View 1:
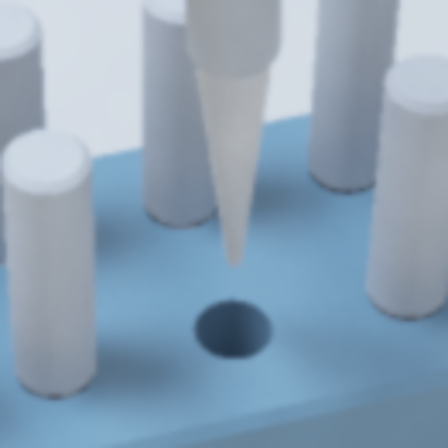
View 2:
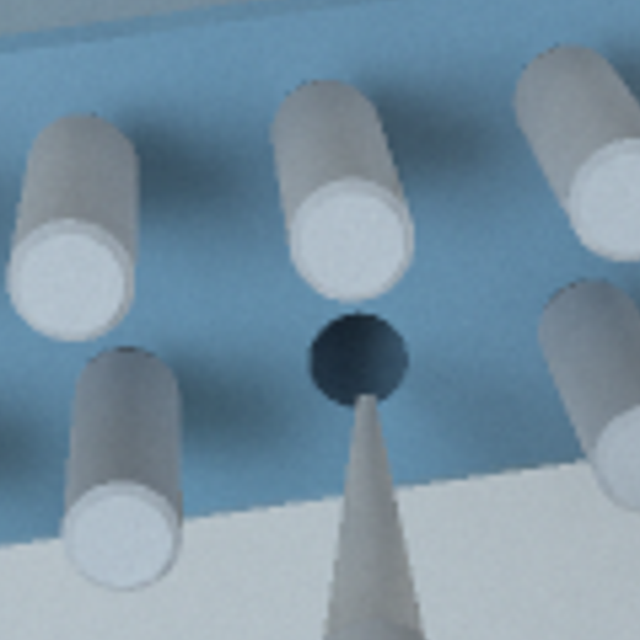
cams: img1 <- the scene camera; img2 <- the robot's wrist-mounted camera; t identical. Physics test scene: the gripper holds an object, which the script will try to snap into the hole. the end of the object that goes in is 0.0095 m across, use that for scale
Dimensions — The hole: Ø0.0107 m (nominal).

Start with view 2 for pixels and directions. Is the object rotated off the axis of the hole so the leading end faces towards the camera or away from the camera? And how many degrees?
towards, 9 degrees
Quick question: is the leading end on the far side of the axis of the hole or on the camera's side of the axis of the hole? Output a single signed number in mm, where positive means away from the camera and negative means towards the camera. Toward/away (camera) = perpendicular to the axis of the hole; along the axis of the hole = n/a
0
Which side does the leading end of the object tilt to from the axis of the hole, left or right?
right
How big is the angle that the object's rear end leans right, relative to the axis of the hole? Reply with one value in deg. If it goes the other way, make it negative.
-5
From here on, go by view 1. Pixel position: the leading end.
[234, 260]
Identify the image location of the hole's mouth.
[233, 329]
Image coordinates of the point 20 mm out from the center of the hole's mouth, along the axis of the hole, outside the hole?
[237, 228]
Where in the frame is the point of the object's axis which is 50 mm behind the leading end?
[233, 26]
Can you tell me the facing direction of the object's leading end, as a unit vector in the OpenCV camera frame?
[0.05, 0.60, 0.80]
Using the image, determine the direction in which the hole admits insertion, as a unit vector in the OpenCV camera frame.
[0.02, 0.73, 0.68]
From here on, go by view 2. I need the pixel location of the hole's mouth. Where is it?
[358, 360]
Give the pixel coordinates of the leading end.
[366, 401]
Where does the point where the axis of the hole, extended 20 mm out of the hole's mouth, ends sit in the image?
[372, 426]
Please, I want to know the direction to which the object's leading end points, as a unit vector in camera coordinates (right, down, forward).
[-0.04, -0.61, 0.79]
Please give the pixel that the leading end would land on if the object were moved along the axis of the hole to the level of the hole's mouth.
[357, 358]
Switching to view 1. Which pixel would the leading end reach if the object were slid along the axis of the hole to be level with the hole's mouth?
[232, 328]
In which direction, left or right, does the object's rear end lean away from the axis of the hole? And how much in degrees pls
left, 1 degree
